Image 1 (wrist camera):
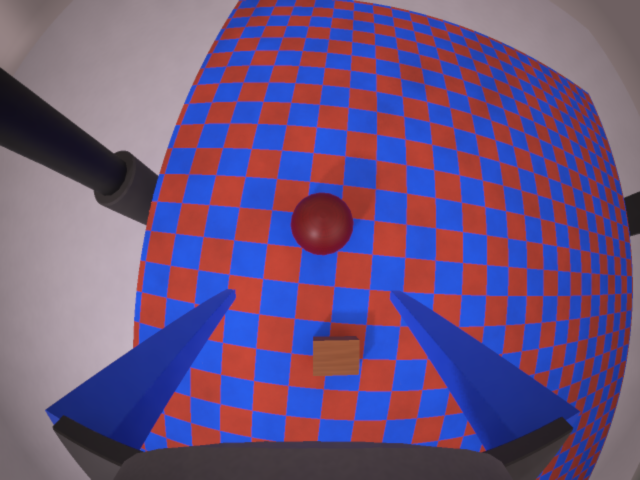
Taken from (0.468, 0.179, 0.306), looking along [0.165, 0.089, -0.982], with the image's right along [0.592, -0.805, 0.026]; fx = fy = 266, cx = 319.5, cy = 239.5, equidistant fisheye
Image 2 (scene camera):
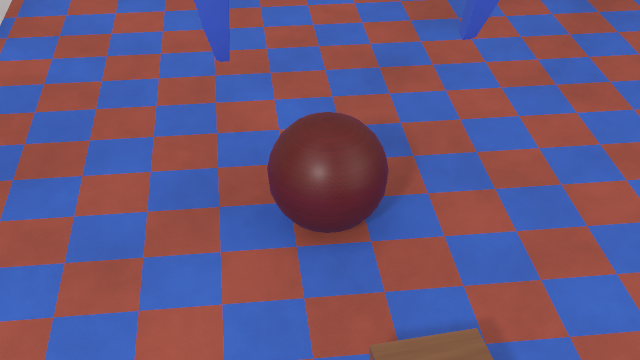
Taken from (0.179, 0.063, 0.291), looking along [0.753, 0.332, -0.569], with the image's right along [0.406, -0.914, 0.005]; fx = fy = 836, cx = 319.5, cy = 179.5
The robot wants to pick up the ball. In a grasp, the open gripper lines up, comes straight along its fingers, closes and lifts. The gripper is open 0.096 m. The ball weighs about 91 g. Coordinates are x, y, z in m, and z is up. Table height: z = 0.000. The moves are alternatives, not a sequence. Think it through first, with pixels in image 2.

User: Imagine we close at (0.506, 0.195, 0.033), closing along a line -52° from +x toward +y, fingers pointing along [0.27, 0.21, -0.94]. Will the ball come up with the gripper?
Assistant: Open fingertips: (250, 216) and (428, 191)
Their height above the table: 0.033 m
Way in: clear.
The fingers overlap it by 0.012 m from their tips.
They meet a corner or a slope.
That's too steep for friction to hold.
Answer: No.

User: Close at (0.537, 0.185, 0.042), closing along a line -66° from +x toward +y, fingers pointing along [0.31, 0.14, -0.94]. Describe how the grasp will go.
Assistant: Open fingertips: (292, 162) and (470, 163)
Their height above the table: 0.042 m
Way in: a finger hits the ball at (292, 138).
Answer: A finger hits the ball on the way in.
